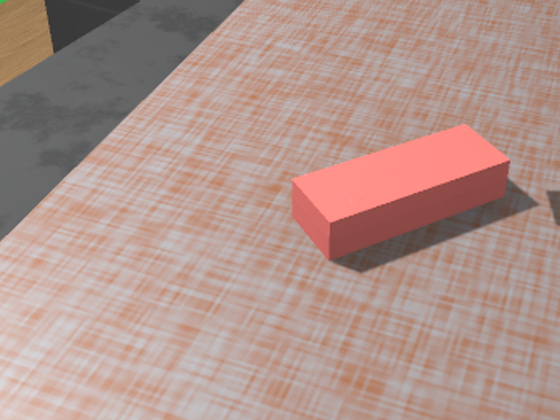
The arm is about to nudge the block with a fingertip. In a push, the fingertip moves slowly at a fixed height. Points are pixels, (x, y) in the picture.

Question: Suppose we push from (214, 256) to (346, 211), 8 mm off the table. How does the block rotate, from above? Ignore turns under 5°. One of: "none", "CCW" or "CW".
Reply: none

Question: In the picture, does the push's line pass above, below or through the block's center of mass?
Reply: Through it

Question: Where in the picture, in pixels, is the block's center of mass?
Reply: (401, 188)

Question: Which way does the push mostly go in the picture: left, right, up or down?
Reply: right
